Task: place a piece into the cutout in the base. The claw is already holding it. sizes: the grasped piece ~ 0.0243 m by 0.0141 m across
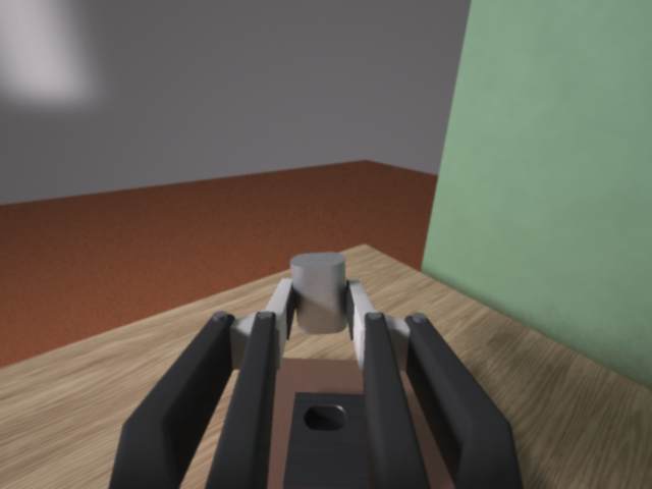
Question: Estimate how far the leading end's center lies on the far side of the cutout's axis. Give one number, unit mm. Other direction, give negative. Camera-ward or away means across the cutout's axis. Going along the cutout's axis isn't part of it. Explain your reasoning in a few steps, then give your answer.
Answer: Leading end at (322, 324), cutout at (325, 417)
Gap along the axis ≈ 79.1 mm
Pushed straight in, it lands at (320, 426)
Its miss has a component of 9.5 px toward the camera
Scale that way ≈ 1.59 px/mm
Offset = 9.5 / 1.59 = 6.0 mm
So: -6.0

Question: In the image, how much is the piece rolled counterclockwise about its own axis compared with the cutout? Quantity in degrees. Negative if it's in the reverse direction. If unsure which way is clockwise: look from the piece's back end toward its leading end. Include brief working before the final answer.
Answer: Across its leading end, its midline runs from (298, 326) to (346, 323)
Matched to the cutout, that would run from (298, 325) to (347, 324)
So it's rolled about 2° counterclockwise
So: +2

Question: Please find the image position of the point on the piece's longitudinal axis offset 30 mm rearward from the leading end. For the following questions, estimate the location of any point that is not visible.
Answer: (318, 270)

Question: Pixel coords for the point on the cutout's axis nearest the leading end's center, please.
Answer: (328, 316)
